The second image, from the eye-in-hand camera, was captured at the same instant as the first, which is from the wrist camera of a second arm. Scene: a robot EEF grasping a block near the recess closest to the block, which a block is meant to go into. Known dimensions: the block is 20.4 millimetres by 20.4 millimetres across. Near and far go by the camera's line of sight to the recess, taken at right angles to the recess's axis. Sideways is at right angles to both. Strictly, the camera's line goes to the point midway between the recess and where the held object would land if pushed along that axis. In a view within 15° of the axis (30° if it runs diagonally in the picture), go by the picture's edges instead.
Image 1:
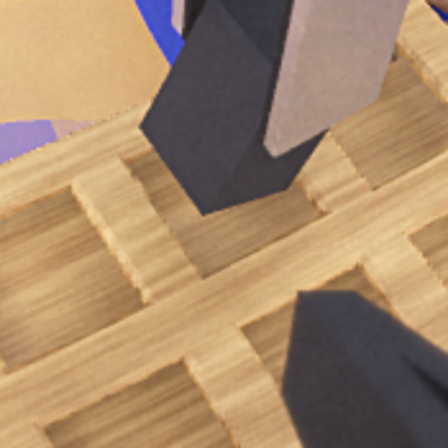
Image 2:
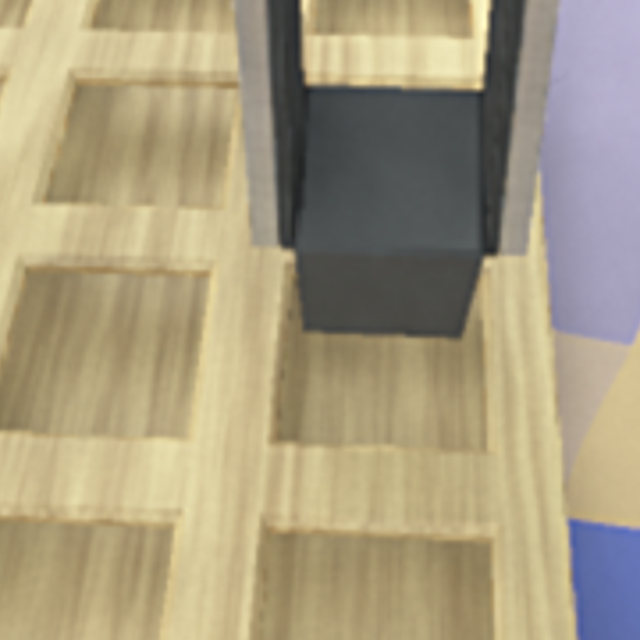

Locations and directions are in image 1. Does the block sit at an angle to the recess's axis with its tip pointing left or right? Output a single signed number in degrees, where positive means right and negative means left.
-10.8

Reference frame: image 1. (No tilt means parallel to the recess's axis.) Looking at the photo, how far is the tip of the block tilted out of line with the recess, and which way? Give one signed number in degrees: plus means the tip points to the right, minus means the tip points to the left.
-10.8°

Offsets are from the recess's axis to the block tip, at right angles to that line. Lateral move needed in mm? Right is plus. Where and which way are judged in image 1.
3.7 mm

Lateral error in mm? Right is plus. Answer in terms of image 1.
-3.7 mm

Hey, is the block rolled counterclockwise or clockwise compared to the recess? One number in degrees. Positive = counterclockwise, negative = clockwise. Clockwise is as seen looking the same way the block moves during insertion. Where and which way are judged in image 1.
-0.1

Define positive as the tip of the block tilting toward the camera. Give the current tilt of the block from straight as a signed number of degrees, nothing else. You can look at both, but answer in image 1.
14.3

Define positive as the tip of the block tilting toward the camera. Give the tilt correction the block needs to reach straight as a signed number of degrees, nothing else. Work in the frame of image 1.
-14.3

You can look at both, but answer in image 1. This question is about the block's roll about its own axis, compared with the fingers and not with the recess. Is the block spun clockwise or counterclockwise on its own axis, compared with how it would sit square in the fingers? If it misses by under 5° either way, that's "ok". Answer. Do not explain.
ok

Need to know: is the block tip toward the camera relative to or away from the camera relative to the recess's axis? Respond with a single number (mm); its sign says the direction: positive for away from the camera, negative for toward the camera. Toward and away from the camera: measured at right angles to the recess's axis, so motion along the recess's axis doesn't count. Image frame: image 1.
-4.8

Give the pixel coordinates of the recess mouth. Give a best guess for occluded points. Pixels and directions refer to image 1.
(226, 183)

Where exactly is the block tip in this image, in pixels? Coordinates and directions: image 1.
(211, 161)

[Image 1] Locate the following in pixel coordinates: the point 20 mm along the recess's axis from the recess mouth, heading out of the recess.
(247, 121)

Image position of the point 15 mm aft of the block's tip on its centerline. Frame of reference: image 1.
(248, 103)

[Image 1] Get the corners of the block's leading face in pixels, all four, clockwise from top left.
(142, 132), (220, 113), (279, 190), (201, 214)

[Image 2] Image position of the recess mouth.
(384, 351)

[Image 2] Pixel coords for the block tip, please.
(384, 262)

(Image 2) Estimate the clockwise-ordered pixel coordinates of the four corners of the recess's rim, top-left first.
(291, 268), (482, 274), (489, 446), (276, 437)

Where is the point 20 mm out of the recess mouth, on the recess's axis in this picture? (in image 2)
(387, 262)

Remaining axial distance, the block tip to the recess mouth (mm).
12.0 mm

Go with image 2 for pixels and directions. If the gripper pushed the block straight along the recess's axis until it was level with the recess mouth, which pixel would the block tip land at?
(383, 315)

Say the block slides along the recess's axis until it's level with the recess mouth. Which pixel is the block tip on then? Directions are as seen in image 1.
(200, 197)
